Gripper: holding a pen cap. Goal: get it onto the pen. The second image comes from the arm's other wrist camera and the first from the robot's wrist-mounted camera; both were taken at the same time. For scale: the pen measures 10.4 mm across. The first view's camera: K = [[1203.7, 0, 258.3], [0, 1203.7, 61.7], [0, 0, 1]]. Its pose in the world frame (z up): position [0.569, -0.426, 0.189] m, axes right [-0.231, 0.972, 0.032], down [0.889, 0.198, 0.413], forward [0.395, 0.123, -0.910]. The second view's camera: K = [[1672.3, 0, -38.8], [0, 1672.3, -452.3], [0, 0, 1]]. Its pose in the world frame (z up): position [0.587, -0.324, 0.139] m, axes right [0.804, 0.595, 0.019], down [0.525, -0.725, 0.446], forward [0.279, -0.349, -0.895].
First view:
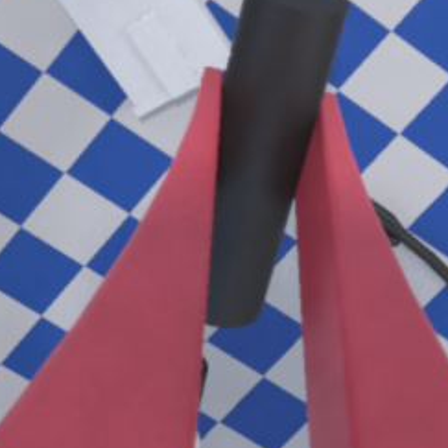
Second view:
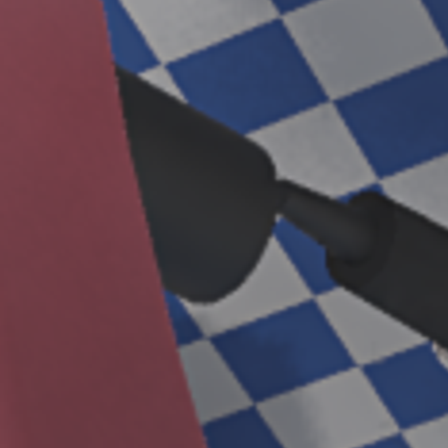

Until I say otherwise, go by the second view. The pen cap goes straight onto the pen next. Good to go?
No. Shift the pen cap 0.0043 m toward the top of the picture and 0.0084 m away from the viewer. Then push it straight on.
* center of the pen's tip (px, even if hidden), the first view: (193, 313)
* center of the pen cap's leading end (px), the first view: (216, 299)
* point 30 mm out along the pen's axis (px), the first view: (234, 155)
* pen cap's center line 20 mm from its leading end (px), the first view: (246, 188)
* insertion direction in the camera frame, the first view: [-0.23, 0.89, 0.40]
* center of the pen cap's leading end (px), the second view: (224, 221)
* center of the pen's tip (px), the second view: (279, 194)
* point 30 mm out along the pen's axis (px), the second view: (22, 51)
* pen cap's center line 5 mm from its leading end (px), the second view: (179, 197)
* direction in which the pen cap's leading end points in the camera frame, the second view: [0.80, 0.53, 0.28]
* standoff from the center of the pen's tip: 0.0100 m
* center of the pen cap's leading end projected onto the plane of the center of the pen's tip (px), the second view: (310, 268)
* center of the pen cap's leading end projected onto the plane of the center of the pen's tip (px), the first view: (202, 351)
